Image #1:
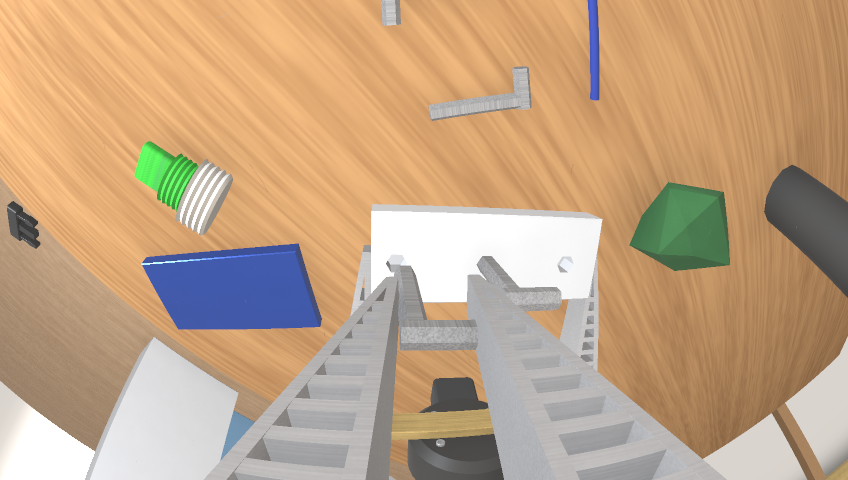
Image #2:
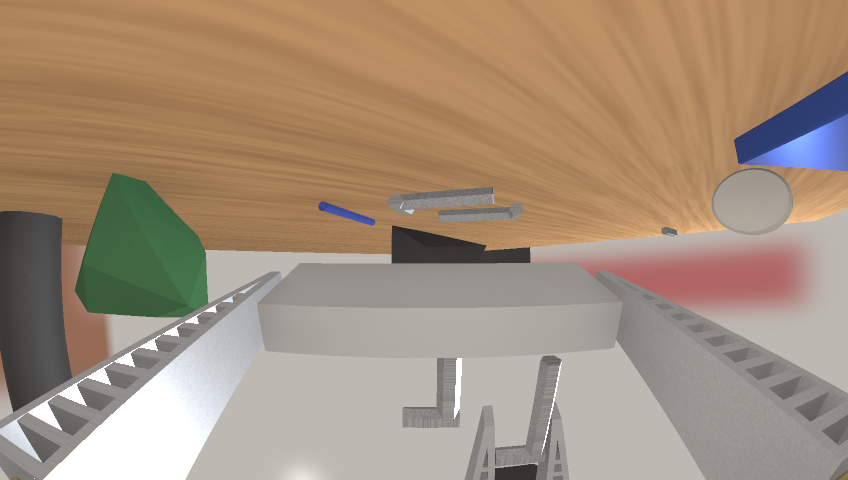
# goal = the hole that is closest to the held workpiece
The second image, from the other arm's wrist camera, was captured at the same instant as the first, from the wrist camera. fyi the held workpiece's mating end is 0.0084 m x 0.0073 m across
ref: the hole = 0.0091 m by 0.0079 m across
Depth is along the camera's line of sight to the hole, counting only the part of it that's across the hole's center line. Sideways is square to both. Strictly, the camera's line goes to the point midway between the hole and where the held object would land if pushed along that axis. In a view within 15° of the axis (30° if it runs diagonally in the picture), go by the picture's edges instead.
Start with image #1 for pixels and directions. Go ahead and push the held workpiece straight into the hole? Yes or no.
No. Move the held workpiece 3 mm left. Then push it straight in.
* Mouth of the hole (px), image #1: (396,263)
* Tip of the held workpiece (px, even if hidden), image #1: (404,273)
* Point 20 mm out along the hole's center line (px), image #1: (398,281)
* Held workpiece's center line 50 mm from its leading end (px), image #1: (416,340)
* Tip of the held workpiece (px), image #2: (551,359)
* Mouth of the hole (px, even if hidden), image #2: (563,326)
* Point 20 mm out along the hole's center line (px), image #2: (555,375)
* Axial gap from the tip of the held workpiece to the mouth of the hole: 14 mm
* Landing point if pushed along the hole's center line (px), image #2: (556,325)
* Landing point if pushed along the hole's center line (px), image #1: (402,262)
